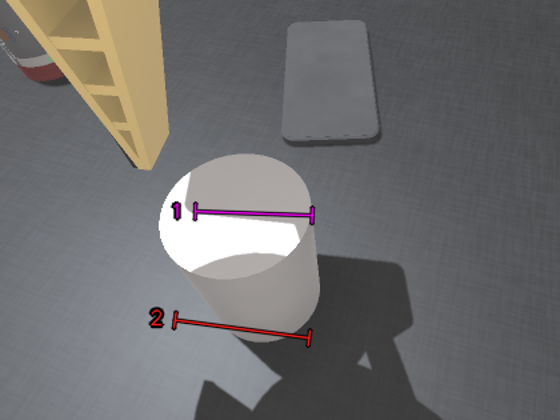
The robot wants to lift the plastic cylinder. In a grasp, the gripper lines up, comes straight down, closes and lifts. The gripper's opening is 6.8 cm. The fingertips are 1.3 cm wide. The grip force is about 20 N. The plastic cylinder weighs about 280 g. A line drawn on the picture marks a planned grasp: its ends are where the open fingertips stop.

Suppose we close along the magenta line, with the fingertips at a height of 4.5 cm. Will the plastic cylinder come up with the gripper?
No.
